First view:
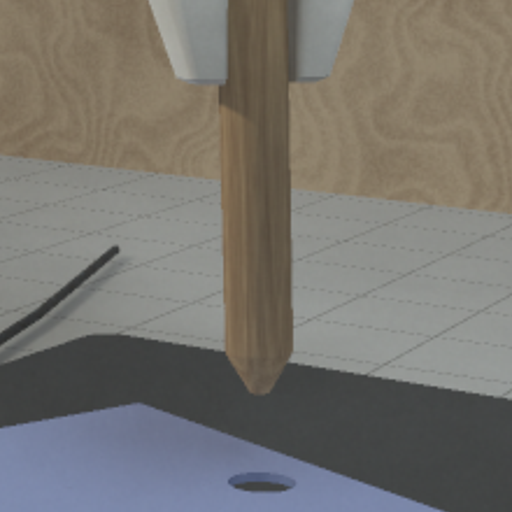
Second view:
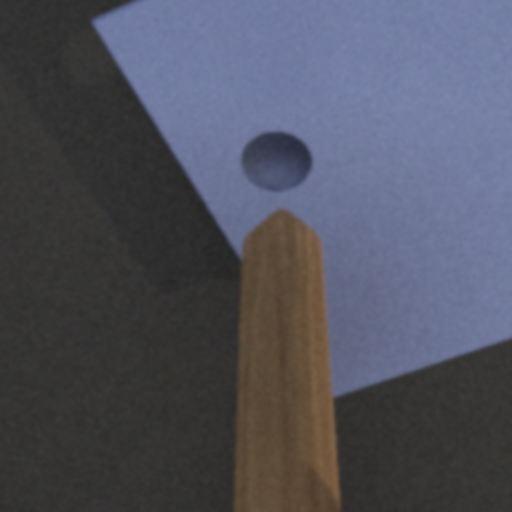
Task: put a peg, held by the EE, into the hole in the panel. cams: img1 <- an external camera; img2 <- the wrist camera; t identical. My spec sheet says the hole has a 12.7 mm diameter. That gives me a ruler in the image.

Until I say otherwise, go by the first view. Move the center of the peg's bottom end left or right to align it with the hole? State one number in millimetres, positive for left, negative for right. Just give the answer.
-1

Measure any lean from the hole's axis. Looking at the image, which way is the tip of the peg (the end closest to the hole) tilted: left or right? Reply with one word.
right

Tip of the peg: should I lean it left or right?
Left.

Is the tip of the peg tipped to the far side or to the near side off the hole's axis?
Near side

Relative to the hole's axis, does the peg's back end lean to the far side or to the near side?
Far side

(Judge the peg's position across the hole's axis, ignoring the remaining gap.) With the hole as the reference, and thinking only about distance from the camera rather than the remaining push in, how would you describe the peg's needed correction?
Further from the camera
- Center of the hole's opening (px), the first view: (262, 482)
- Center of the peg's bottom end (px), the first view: (260, 392)
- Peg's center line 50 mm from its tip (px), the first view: (254, 111)
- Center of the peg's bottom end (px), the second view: (281, 216)
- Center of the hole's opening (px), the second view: (276, 162)
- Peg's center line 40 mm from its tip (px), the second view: (285, 431)
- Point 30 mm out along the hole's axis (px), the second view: (272, 271)
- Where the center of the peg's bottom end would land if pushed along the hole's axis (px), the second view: (283, 158)
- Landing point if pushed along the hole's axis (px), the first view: (256, 484)

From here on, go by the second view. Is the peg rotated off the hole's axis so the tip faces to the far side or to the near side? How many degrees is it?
Near side, 6°

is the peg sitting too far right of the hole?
yes

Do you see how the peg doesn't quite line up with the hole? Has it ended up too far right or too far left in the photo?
It's ended up too far right.
